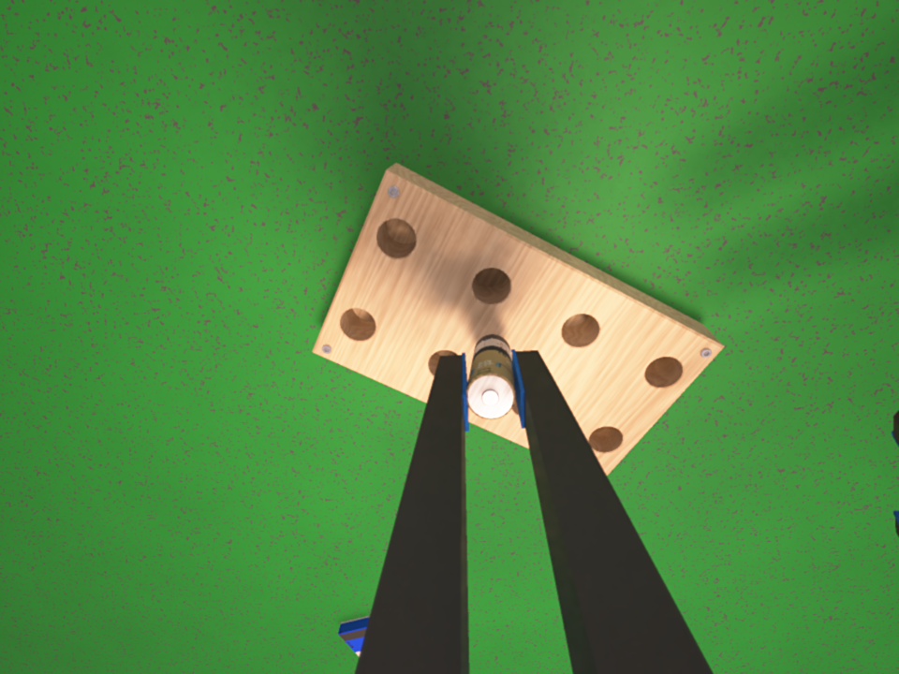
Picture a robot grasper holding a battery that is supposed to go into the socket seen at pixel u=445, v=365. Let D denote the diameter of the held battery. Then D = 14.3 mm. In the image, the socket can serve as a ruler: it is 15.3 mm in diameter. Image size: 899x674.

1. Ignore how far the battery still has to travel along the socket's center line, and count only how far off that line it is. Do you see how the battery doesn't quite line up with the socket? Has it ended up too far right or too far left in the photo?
It's ended up too far right.

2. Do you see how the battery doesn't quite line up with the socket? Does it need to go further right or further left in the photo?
It needs to go further left.

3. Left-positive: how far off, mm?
-18.8 mm

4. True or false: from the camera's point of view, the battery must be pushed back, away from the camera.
True

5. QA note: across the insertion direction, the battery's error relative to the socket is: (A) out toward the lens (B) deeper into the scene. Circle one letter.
A

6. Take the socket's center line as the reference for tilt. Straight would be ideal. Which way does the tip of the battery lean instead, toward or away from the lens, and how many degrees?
Away from the lens, 14°

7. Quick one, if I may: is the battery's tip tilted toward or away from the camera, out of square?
Away

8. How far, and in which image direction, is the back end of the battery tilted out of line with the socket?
3° to the left
